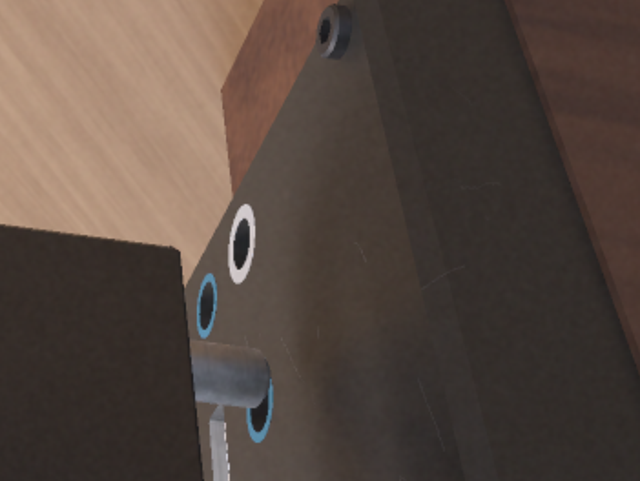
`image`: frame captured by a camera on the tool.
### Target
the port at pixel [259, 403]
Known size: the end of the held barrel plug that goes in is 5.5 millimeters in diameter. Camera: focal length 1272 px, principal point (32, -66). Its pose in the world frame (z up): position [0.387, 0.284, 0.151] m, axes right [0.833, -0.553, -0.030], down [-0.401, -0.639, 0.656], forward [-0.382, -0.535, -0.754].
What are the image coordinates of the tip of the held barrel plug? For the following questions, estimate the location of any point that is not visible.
(261, 379)
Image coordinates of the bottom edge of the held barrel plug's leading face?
(259, 400)
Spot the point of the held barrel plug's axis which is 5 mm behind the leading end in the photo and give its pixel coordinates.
(214, 373)
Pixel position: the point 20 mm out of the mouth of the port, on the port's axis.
(73, 376)
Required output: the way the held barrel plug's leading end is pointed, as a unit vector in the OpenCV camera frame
[0.94, 0.21, 0.26]
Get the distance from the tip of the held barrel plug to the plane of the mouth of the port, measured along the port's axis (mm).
3.8
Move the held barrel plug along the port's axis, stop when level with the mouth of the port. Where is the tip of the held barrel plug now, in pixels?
(298, 384)
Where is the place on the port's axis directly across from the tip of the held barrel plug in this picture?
(225, 398)
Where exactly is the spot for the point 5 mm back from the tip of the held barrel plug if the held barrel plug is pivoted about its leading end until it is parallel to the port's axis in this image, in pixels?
(211, 371)
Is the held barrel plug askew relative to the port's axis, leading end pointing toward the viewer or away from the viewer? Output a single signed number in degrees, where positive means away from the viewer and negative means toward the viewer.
8
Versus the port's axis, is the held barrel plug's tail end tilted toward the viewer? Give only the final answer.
Yes
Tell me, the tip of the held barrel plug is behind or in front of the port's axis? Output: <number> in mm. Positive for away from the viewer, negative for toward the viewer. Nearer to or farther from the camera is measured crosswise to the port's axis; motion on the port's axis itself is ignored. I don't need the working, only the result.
-10.4
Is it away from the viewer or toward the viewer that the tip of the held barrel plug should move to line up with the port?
Away
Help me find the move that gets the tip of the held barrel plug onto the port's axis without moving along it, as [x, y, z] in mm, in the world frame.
[-7.3, -7.0, -3.4]
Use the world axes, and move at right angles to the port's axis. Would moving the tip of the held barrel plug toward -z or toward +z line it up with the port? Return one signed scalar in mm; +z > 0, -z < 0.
-3.4
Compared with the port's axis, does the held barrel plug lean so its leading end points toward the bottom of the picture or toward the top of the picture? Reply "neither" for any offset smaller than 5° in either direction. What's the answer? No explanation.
neither
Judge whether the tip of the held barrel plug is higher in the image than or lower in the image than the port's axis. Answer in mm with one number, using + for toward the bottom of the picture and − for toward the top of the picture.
-2.3
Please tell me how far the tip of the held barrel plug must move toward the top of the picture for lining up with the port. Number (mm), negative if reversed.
-2.3
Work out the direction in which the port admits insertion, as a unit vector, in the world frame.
[0.69, -0.72, 0.00]
